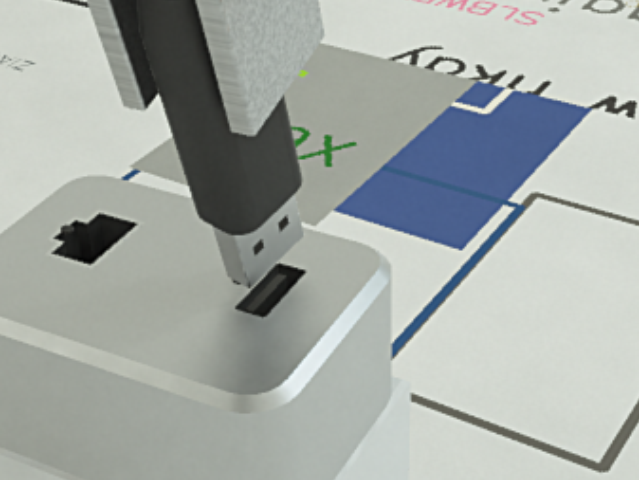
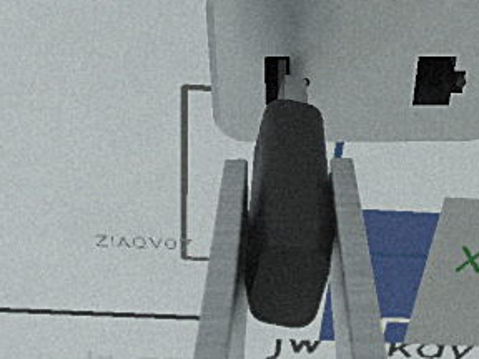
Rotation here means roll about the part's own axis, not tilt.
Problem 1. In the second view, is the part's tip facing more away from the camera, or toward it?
Away
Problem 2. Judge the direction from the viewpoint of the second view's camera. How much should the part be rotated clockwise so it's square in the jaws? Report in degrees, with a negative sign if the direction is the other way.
-14
